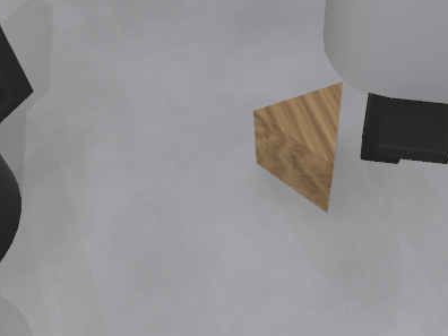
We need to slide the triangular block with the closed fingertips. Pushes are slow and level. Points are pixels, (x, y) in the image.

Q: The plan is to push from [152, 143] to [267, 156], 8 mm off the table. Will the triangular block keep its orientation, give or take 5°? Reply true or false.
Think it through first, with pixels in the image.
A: In the image, it goes mostly right.
The center of mass is at [308, 145]. Projected to the push's height, it's at [307, 160].
The push's line passes through the center of mass.
Pushing right, through the center of mass, slides it with almost no turn.
Answer: true
